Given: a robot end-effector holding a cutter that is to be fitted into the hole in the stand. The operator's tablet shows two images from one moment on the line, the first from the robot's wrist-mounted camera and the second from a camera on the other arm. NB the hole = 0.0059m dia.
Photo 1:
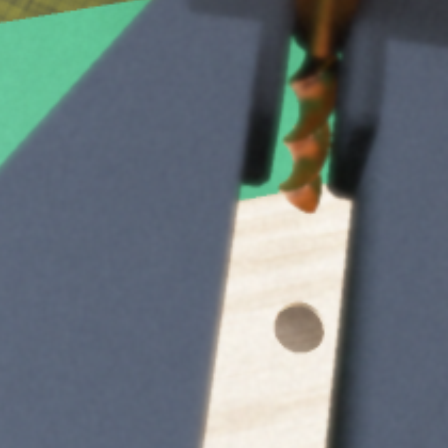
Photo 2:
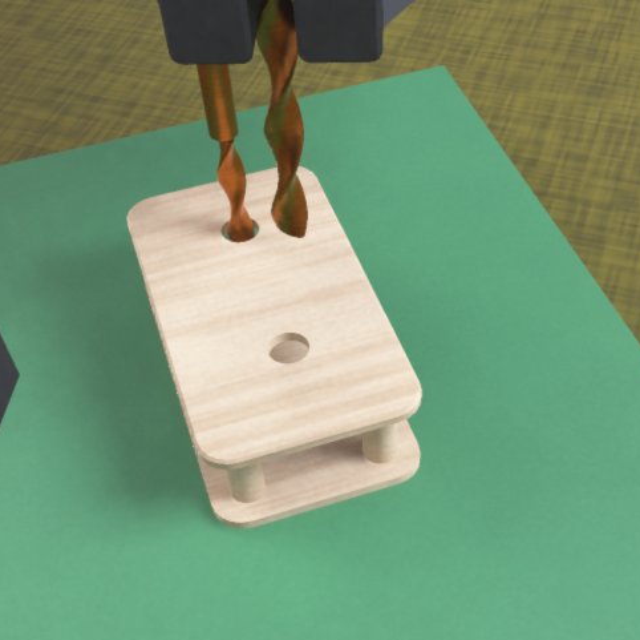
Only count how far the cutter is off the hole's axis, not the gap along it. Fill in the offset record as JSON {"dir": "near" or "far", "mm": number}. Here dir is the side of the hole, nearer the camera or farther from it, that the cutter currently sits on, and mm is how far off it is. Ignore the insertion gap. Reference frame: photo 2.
{"dir": "near", "mm": 5.7}

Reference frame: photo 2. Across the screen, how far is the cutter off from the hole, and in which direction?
2.1 mm to the right

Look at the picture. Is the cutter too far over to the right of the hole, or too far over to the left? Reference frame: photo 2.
right

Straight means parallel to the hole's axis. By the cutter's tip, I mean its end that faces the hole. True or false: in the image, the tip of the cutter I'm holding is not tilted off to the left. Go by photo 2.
False

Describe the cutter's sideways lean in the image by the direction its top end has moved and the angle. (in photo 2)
Right, 2°
